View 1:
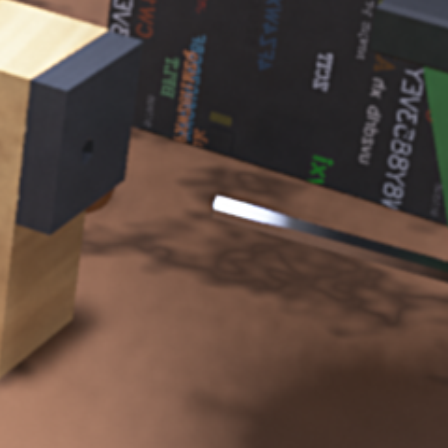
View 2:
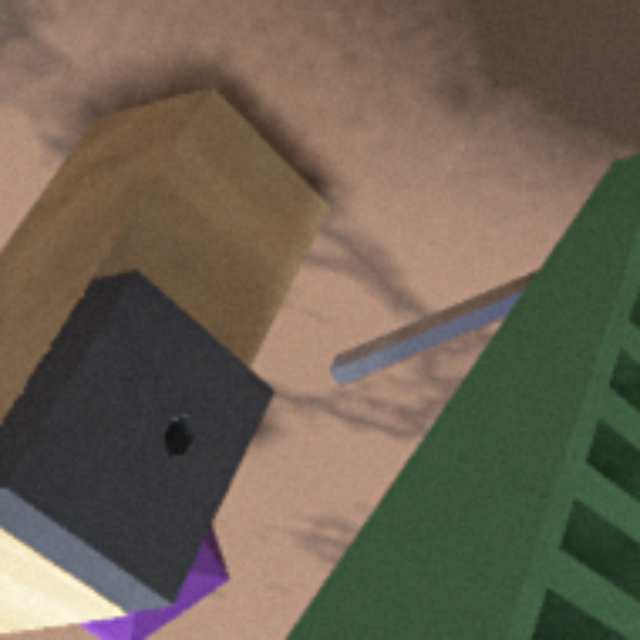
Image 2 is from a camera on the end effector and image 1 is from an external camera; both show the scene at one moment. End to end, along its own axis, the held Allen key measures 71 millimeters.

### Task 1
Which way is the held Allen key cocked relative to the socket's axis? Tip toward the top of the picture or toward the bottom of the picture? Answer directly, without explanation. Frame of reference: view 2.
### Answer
Down
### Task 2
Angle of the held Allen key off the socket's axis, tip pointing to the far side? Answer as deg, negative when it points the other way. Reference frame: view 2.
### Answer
7
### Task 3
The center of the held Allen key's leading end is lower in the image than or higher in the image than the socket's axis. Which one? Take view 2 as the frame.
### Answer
Higher
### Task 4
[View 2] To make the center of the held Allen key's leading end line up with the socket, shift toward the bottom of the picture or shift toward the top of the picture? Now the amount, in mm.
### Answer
Down, 3.2 mm
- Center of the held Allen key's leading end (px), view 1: (214, 207)
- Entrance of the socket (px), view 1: (87, 151)
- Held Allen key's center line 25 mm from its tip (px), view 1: (397, 257)
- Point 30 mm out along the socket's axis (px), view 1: (290, 215)
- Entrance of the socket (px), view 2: (179, 436)
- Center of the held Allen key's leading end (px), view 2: (341, 370)
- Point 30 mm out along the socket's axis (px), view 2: (437, 388)
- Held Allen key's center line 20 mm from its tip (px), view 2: (499, 304)
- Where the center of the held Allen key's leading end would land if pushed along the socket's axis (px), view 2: (184, 400)
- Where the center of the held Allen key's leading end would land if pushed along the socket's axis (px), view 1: (89, 167)
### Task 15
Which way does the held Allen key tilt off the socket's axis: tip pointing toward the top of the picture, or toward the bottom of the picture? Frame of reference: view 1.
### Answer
Down
